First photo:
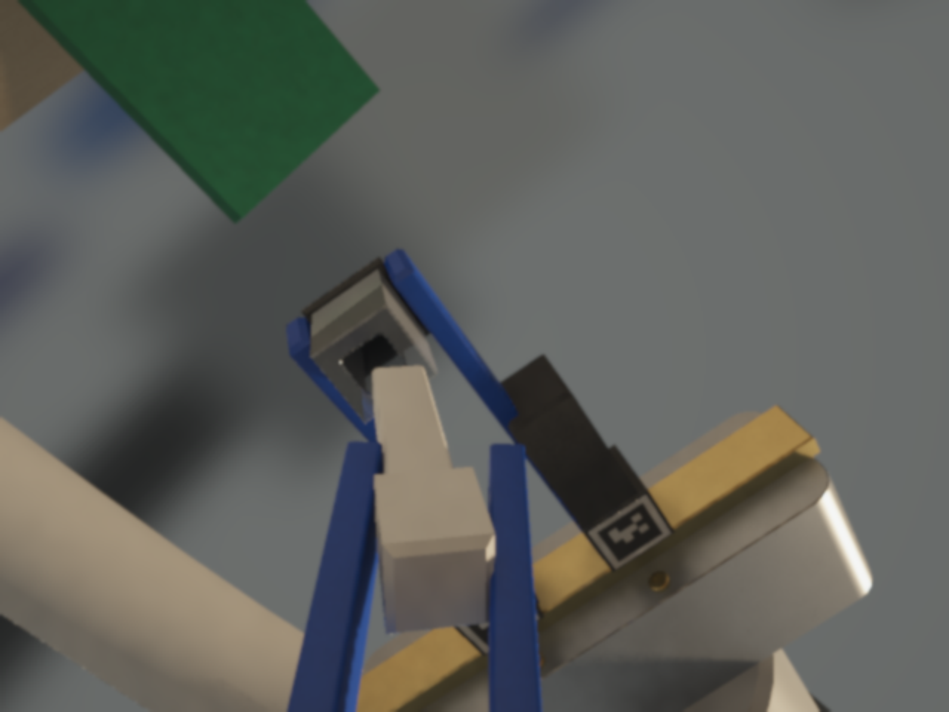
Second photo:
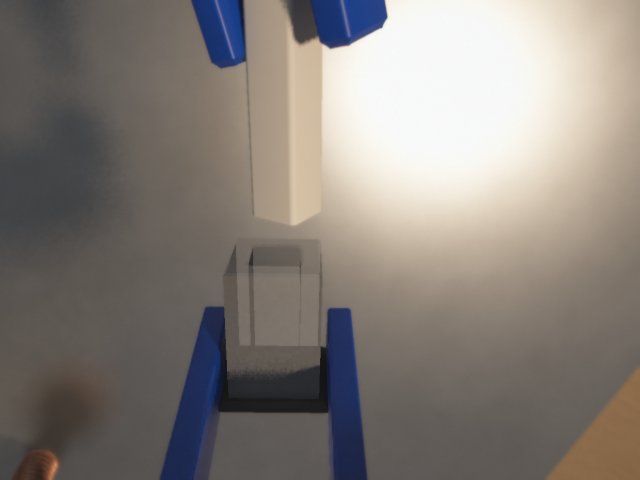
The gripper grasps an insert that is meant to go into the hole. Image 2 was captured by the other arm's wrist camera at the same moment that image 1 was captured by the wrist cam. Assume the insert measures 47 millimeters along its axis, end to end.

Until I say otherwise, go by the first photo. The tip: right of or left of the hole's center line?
Right
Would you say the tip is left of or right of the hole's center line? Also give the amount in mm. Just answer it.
Right, 3 mm
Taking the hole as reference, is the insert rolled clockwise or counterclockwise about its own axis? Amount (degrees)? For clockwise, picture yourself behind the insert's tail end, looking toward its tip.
Clockwise, 33 deg
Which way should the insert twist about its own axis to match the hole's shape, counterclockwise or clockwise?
Counterclockwise
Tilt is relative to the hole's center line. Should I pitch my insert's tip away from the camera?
Yes.
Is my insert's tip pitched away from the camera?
No.
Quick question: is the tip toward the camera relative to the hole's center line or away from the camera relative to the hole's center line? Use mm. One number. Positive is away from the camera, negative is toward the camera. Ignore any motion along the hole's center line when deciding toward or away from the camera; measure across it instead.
1
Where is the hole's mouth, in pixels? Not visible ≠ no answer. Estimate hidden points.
x=375, y=366
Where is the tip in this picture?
x=399, y=390
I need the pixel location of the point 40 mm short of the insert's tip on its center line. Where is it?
x=432, y=549
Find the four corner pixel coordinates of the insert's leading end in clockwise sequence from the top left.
x=371, y=368, x=424, y=365, x=425, y=412, x=374, y=415
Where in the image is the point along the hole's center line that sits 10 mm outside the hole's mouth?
x=379, y=390
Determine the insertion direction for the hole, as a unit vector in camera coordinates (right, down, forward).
[-0.17, -0.35, 0.92]
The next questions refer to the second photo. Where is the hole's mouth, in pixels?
x=275, y=254
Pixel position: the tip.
x=287, y=212
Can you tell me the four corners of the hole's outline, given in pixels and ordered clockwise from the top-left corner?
x=252, y=244, x=301, y=245, x=300, y=265, x=247, y=264
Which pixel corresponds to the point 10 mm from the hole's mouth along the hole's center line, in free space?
x=275, y=195
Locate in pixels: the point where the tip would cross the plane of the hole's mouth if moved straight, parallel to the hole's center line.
x=287, y=261
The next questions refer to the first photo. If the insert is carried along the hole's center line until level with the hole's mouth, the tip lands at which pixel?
x=394, y=371
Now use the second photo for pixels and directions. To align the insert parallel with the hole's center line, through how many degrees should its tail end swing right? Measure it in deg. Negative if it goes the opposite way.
1
